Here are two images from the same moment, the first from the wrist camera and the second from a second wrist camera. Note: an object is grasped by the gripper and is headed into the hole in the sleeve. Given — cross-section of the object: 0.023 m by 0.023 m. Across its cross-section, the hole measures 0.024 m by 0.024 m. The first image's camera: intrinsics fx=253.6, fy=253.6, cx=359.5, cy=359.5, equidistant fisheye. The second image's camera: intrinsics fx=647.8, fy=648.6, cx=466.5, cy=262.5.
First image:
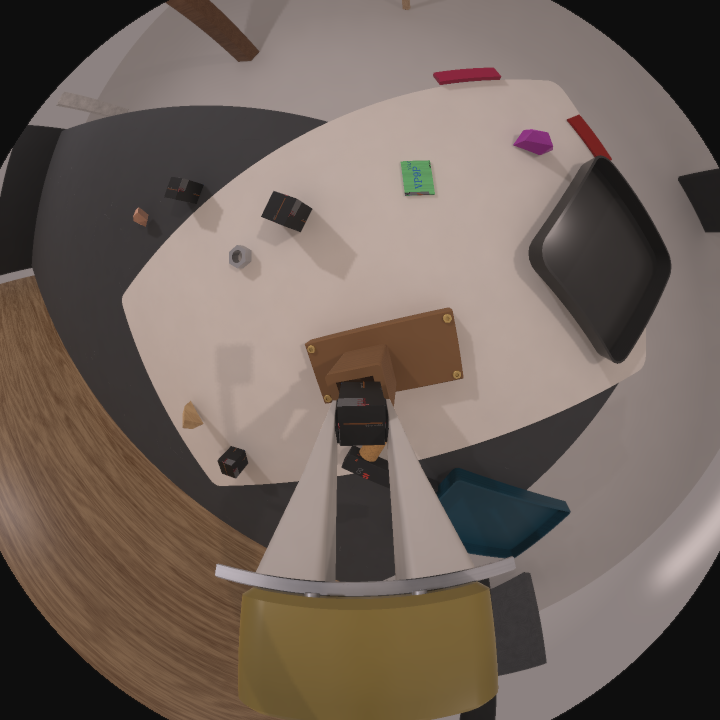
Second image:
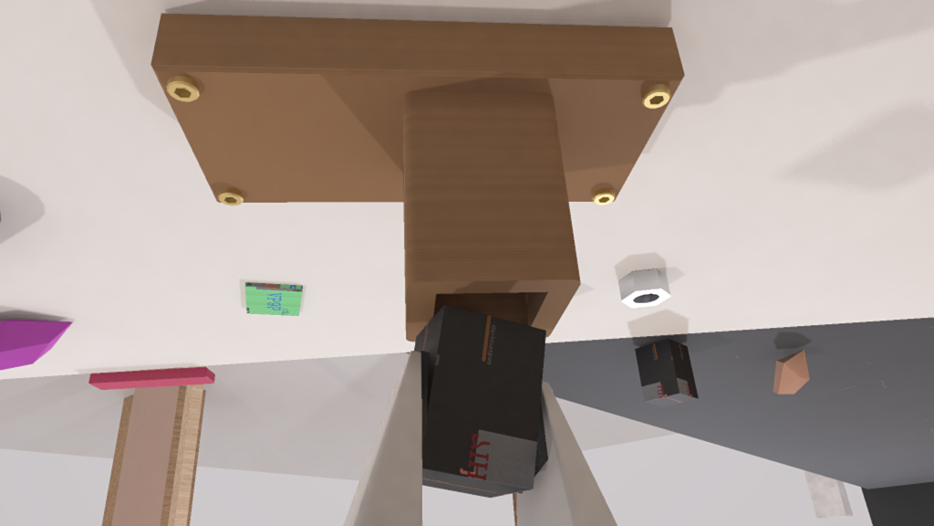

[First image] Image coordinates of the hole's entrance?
x=359, y=396

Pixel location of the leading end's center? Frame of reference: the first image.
x=361, y=399

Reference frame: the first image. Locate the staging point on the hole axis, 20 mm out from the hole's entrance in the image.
x=352, y=412

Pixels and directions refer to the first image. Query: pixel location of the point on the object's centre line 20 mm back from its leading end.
x=361, y=414

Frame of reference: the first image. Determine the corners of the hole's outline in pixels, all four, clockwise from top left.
x=335, y=382, x=372, y=375, x=382, y=410, x=346, y=415

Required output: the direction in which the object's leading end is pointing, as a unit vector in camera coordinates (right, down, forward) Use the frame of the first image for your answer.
[-0.01, -0.26, 0.96]

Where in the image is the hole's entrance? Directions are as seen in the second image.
x=486, y=313

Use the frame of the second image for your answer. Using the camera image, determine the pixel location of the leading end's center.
x=478, y=333

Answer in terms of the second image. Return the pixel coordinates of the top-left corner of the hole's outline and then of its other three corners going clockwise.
x=436, y=293, x=548, y=291, x=528, y=331, x=431, y=333

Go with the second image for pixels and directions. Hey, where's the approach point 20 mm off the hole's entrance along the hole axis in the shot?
x=492, y=400

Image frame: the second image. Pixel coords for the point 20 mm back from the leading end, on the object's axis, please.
x=466, y=421

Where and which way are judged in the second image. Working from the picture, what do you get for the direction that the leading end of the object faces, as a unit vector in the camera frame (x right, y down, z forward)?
[0.13, -0.89, 0.44]

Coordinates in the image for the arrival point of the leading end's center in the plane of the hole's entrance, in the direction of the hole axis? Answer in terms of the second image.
x=476, y=314

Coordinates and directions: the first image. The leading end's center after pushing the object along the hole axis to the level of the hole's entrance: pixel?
x=362, y=396

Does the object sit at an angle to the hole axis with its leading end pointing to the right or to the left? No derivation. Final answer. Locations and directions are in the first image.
Left

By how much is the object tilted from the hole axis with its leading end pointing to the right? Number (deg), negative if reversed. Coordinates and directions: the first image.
-8.7

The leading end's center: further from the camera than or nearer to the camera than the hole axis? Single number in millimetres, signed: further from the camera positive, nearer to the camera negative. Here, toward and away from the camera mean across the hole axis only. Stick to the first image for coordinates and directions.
-1.2

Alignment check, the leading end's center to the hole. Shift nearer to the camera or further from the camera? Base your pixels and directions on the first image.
Further

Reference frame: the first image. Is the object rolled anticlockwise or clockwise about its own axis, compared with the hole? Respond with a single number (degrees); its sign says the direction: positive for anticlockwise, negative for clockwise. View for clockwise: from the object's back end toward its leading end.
-13.8

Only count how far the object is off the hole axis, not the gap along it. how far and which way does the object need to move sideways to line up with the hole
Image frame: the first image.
1.7 mm left

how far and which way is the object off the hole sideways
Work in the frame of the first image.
1.7 mm right

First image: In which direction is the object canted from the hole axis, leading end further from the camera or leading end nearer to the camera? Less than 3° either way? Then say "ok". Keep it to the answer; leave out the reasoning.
Further
